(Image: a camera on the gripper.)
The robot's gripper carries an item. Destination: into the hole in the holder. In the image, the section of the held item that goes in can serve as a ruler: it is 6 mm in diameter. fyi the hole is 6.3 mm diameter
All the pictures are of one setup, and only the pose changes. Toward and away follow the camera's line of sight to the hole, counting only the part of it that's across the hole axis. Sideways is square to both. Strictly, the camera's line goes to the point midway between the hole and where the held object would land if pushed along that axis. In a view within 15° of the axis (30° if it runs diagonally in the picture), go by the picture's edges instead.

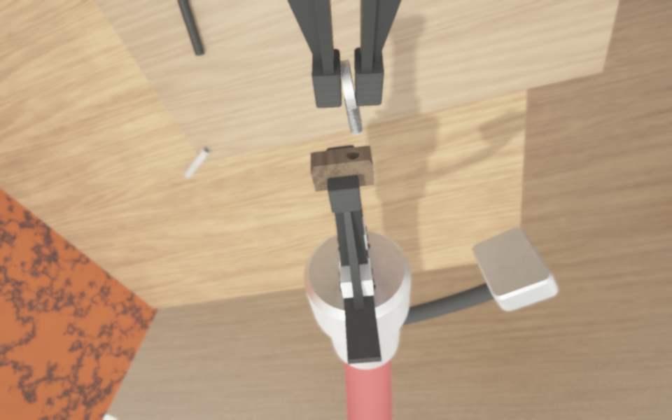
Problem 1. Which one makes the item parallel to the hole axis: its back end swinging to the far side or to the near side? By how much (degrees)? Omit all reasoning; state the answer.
Far side, 2°
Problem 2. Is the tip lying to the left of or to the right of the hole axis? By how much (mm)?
Right, 3 mm
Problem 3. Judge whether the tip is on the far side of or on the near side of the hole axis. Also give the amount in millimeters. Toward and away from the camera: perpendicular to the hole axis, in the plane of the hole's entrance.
0 mm
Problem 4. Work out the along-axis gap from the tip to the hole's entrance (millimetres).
14 mm

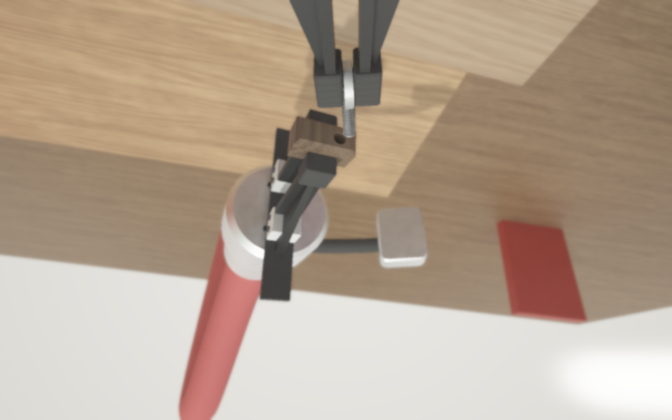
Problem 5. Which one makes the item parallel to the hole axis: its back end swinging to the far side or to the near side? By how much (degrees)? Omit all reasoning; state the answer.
Near side, 7°
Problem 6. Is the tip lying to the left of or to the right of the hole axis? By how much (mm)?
Right, 2 mm
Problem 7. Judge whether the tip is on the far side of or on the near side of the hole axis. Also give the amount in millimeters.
Near side, 1 mm
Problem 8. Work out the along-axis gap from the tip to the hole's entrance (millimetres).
9 mm

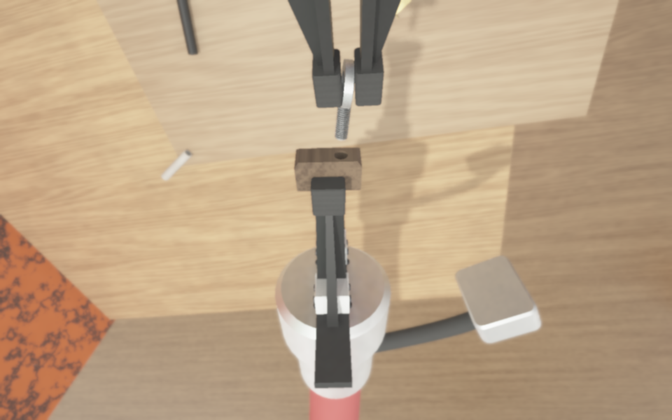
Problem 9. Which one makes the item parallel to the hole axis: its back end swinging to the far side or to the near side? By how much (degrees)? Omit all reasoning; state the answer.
Near side, 6°
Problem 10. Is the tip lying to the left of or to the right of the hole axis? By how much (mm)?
0 mm
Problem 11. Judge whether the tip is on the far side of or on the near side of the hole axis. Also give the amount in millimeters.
Far side, 3 mm
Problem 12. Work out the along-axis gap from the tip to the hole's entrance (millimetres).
8 mm

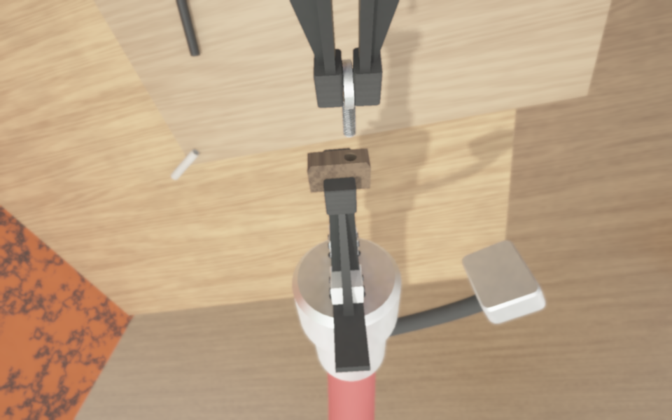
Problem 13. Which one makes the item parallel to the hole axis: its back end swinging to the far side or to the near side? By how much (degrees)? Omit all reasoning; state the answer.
0°
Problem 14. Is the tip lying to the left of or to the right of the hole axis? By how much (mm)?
0 mm
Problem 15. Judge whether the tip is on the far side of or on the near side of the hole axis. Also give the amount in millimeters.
0 mm
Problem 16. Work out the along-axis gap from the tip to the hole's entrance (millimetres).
14 mm

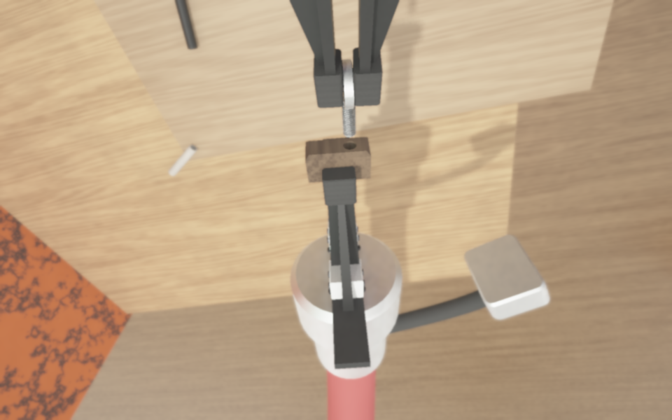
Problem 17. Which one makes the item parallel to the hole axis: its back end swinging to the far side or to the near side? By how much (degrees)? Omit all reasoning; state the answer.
0°
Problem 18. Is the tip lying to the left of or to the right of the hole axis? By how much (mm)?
0 mm
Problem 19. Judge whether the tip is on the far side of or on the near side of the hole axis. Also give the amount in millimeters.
0 mm
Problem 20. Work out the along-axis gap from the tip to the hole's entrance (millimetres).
7 mm

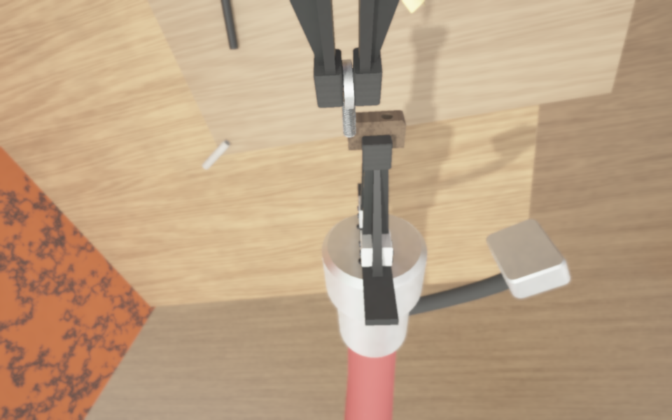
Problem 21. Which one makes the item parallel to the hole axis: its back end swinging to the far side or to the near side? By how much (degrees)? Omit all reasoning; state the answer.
Far side, 3°
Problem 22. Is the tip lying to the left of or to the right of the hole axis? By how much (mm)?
Left, 18 mm
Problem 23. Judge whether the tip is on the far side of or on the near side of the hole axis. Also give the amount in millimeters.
Near side, 29 mm
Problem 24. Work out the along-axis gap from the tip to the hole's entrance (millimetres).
9 mm

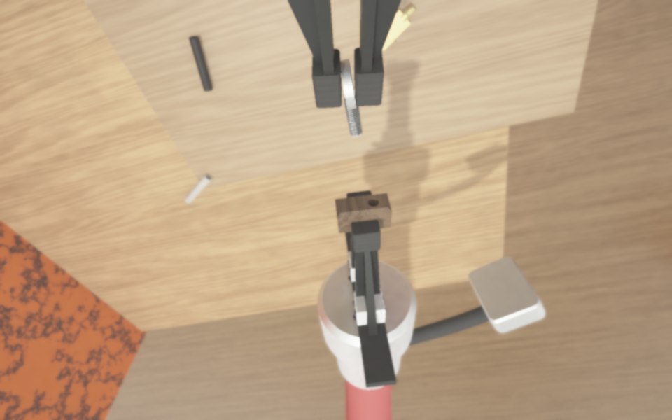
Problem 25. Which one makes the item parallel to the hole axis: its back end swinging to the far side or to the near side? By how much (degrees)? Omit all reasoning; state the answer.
0°
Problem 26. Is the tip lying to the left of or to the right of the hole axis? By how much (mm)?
Left, 8 mm
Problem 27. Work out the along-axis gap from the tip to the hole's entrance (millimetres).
48 mm

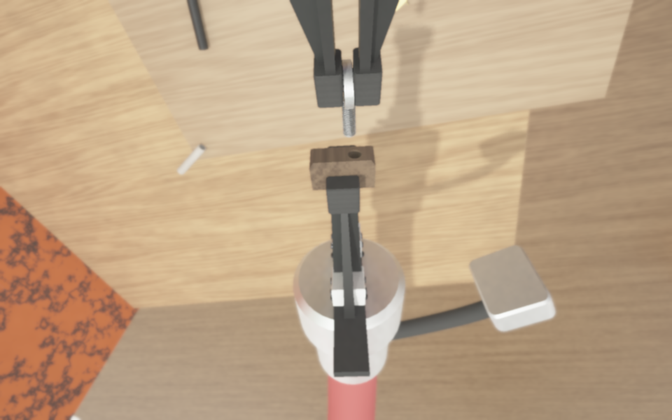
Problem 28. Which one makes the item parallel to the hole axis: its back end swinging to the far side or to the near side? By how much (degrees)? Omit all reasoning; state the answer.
0°
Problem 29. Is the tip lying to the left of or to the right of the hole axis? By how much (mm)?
Left, 2 mm
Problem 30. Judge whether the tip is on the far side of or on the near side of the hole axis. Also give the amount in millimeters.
Far side, 4 mm
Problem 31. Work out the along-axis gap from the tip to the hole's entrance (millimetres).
9 mm
